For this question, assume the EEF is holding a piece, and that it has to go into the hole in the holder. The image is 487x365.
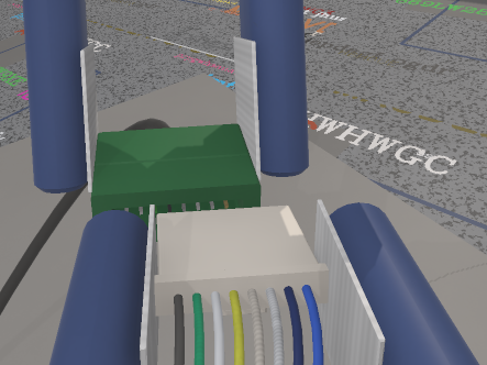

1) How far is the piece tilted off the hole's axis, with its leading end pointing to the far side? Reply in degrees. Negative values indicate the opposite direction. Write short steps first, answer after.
If it were straight, the piece would be seen about 42° from end-on
It's seen about 31° from end-on
Its back end leans 42 - 31 = 11° to the near side, so its leading end points to the far side
=> 11
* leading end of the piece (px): (223, 221)
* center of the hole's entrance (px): (177, 215)
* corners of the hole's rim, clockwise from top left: (109, 209), (243, 199), (242, 221), (111, 231)
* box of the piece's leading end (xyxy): [156, 204, 288, 237]
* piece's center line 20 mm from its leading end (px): (240, 283)
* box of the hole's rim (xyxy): [109, 199, 243, 231]
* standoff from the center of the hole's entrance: 2.5 mm
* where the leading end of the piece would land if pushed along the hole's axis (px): (221, 212)
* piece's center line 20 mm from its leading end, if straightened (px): (242, 303)
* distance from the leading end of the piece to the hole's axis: 9.1 mm
